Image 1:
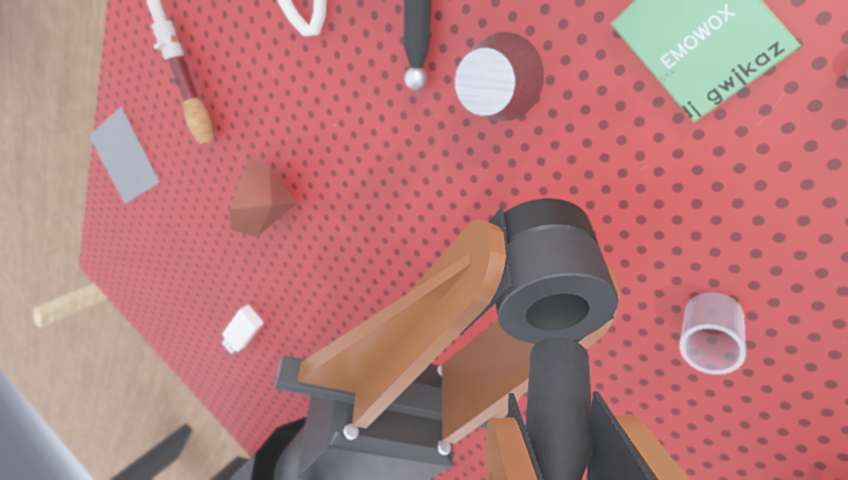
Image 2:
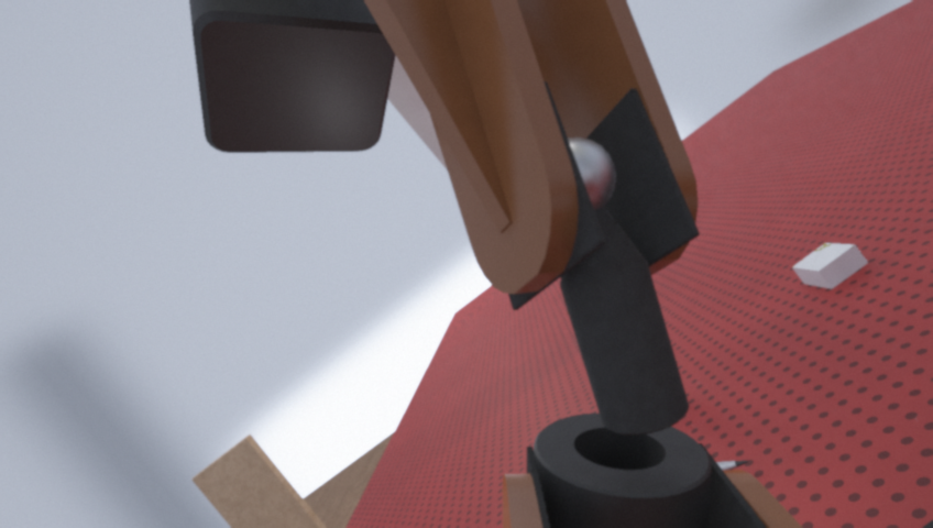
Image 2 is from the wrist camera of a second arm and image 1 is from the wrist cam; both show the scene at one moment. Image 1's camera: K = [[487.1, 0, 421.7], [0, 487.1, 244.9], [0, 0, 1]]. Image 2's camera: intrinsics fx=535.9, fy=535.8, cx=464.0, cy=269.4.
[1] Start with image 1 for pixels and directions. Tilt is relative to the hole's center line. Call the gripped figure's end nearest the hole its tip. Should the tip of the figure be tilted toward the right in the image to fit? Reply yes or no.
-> no
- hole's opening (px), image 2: (618, 447)
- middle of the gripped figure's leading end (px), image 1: (559, 355)
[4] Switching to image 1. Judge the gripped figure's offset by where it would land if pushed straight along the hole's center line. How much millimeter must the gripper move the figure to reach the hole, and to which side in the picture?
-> 2 mm to the right
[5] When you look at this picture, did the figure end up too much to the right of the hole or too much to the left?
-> left
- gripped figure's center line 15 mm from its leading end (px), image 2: (614, 314)
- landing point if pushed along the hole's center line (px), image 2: (643, 463)
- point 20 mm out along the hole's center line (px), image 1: (580, 401)
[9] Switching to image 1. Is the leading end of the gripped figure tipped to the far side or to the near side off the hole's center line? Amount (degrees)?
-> 13.6° to the far side
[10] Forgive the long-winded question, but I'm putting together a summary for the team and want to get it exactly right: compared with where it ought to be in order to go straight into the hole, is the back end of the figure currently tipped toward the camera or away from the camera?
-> Toward
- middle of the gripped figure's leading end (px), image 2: (645, 415)
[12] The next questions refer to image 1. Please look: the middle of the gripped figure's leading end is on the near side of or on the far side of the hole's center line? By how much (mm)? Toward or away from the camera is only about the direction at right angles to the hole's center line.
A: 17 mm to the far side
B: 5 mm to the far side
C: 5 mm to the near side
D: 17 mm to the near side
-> B
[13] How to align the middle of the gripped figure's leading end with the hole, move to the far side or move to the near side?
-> near side
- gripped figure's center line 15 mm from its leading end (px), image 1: (558, 415)
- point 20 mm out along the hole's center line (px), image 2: (621, 318)
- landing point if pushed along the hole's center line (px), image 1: (552, 327)
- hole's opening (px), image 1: (557, 312)
